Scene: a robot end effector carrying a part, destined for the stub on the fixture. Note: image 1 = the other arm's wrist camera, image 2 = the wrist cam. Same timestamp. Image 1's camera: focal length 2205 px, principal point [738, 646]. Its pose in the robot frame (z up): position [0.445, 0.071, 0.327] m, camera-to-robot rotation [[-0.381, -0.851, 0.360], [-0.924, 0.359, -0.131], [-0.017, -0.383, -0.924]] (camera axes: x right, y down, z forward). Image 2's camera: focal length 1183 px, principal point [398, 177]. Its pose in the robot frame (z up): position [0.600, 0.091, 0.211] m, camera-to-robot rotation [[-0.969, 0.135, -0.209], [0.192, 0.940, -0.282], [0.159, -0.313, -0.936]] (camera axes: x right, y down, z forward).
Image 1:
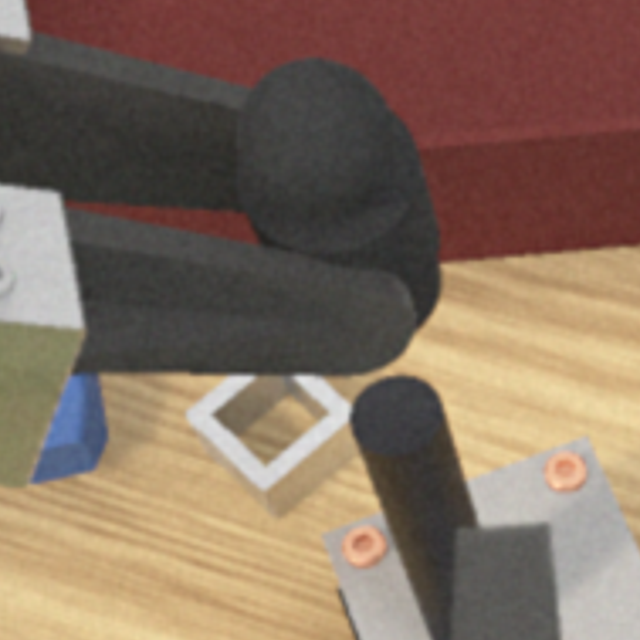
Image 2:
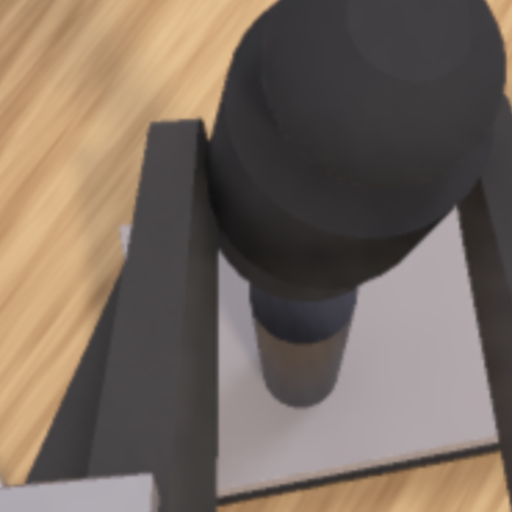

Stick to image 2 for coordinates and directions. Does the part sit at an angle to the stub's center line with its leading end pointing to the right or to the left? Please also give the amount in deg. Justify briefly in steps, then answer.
Leading end at [304, 207]
30 mm back along its center line: [378, 77]
If it were straight, that would be at [308, 78]
The difference has a component of 70.8 px to the right
At about 15.49 px/mm, that's 70.8 / 15.49 = 4.6 mm
Its back end leans asin(4.6 / 30) = 9° that way, so its leading end points to the left
=> Left, 9°

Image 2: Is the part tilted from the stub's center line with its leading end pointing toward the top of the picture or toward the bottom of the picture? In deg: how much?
Down, 1°

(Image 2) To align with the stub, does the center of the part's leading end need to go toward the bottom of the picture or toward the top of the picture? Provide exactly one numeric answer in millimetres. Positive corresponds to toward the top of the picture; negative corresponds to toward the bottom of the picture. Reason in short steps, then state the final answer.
Leading end at [304, 207], stub at [303, 290]
Gap along the axis ≈ 26.6 mm
Pushed straight on, it lands at [302, 274]
Its miss has a component of 15.6 px toward the top of the picture
Scale that way ≈ 8.95 px/mm
Offset = 15.6 / 8.95 = 1.7 mm
=> -1.7

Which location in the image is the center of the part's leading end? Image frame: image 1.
[368, 284]

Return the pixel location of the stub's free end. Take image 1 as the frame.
[396, 414]

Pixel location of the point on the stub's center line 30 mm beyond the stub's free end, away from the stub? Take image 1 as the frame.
[347, 270]

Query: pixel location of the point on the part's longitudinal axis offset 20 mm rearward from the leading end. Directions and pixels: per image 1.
[336, 195]

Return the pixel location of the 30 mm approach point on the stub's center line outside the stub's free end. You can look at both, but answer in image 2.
[305, 216]

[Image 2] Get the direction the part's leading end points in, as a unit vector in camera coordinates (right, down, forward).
[-0.23, 0.31, 0.92]

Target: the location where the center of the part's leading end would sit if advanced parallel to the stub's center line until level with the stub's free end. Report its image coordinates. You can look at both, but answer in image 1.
[410, 411]

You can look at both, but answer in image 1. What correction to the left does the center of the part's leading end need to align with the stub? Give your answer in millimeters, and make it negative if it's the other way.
1.7

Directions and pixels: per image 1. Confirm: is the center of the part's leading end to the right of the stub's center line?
Yes
